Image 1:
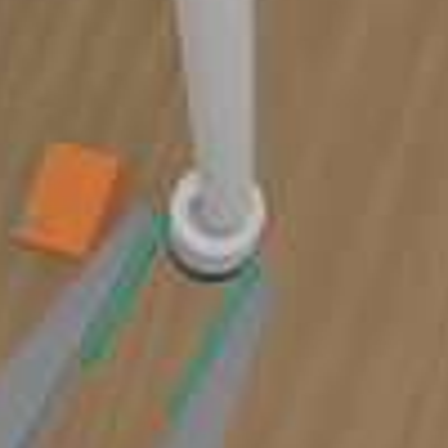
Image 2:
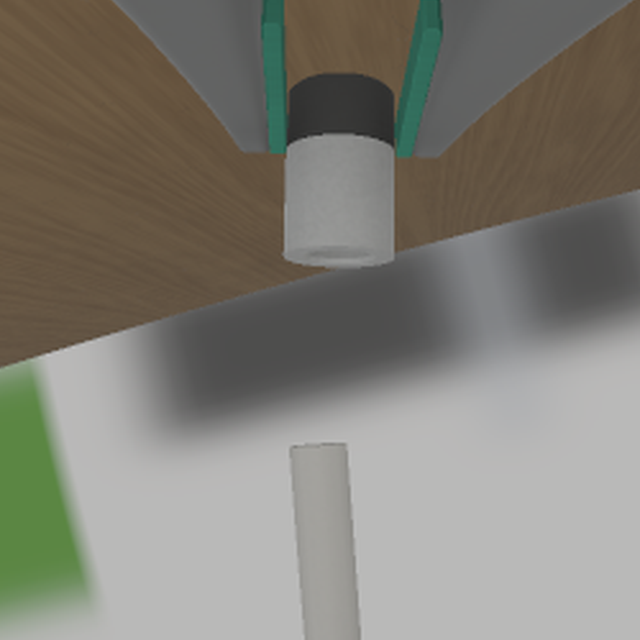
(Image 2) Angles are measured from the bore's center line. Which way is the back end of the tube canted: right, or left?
It's canted right.
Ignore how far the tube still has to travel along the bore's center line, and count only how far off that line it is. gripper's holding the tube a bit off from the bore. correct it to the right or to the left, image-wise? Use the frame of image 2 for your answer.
to the right
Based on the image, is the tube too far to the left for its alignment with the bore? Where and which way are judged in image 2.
Yes
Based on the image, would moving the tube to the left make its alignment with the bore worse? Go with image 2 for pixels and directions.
Yes
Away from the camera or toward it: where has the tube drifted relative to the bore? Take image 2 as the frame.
Toward it
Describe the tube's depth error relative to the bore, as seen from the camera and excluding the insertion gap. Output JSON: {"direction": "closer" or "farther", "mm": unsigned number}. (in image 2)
{"direction": "closer", "mm": 4}
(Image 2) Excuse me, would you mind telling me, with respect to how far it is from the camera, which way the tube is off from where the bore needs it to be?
Too near the camera
